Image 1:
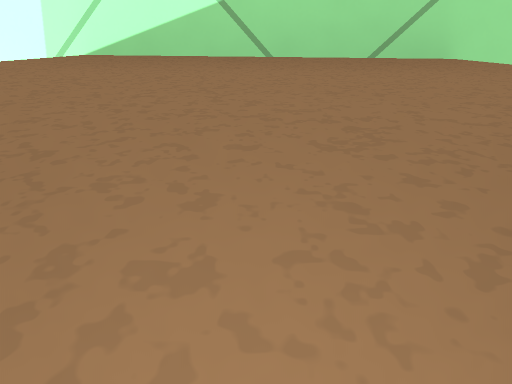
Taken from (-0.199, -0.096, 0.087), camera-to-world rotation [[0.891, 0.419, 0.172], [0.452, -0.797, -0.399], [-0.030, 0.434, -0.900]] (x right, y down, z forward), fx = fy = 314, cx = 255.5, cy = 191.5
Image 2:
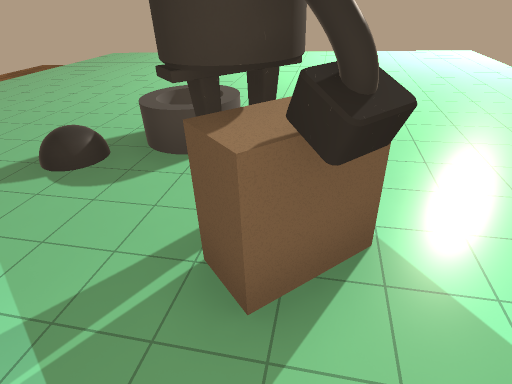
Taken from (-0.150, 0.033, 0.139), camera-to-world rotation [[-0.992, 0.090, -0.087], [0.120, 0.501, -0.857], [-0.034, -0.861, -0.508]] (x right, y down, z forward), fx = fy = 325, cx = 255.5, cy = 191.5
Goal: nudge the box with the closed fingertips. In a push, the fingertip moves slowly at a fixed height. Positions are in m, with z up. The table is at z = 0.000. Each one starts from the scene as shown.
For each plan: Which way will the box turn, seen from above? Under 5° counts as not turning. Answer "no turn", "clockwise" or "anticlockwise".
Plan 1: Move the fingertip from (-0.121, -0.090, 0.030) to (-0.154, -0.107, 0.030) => no turn
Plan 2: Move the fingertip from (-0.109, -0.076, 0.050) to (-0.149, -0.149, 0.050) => clockwise
